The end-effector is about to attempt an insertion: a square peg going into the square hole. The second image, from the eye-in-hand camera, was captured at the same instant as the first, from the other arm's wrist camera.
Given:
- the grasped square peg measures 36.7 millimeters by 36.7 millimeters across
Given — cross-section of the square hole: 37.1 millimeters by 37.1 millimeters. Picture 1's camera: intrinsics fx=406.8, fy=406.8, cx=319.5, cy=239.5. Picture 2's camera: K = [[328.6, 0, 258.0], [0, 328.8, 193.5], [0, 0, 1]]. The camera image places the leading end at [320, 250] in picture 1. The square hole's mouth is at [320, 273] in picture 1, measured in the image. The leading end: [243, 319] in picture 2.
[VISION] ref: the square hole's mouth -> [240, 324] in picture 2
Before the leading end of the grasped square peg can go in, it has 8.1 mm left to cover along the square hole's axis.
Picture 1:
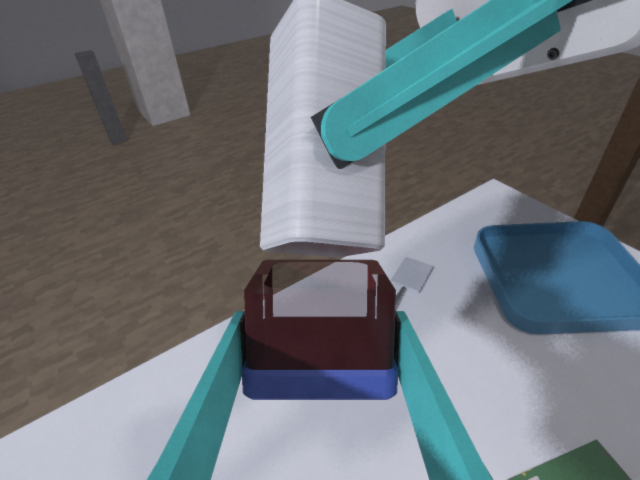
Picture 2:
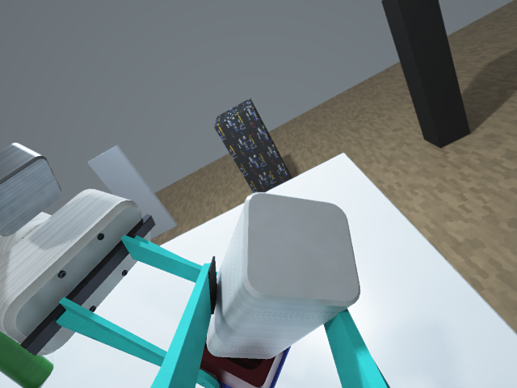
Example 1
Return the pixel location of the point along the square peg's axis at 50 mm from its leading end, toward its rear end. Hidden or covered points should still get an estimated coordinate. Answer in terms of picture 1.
[323, 119]
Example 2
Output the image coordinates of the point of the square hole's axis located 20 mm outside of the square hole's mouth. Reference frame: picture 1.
[320, 218]
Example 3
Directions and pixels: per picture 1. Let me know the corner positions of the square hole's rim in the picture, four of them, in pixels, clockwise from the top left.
[274, 262], [365, 262], [378, 288], [261, 288]
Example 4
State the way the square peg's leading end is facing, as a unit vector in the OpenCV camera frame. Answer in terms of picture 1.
[-0.03, 0.99, -0.15]
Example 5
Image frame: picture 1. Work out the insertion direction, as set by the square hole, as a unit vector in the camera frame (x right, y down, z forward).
[0.00, 0.99, 0.17]
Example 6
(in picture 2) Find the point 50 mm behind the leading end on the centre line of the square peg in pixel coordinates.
[269, 285]
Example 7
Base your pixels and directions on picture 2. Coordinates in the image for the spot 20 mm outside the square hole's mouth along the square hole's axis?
[238, 306]
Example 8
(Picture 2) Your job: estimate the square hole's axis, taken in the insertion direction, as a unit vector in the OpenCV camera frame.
[0.03, 0.72, 0.70]
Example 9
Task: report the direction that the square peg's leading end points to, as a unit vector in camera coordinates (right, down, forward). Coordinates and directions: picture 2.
[-0.24, 0.57, 0.78]
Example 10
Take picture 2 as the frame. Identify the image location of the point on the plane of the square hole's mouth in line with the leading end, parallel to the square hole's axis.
[244, 326]
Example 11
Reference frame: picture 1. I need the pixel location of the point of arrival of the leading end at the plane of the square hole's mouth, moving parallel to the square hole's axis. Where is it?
[320, 272]
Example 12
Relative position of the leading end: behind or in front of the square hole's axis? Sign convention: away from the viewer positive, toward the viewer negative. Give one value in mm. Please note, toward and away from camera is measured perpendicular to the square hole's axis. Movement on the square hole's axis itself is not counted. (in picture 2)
-1.4
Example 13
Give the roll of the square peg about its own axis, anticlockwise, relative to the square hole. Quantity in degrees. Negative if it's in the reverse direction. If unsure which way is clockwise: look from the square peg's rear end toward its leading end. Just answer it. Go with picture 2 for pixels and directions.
27
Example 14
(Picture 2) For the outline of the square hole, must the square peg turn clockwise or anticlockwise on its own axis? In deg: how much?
clockwise, 27 degrees
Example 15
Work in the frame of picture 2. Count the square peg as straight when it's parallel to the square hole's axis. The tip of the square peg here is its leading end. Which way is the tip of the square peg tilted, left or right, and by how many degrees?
Left, 14 degrees
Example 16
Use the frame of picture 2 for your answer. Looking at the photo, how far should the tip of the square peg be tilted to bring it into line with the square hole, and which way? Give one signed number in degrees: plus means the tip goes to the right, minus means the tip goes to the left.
14°
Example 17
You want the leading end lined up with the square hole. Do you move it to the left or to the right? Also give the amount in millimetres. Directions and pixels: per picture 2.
left, 1.8 mm
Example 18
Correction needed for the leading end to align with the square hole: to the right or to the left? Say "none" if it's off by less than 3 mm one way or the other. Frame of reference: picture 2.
none
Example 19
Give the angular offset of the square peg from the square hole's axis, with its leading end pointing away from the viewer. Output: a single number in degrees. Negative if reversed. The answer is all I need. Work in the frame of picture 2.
12
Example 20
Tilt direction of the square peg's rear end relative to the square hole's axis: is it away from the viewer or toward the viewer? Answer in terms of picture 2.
toward
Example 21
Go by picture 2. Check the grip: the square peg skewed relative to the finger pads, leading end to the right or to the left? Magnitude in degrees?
left, 16 degrees
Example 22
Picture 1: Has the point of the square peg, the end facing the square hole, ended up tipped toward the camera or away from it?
Toward the camera
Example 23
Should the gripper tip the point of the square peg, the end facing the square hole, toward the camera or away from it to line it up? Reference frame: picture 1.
Away from it
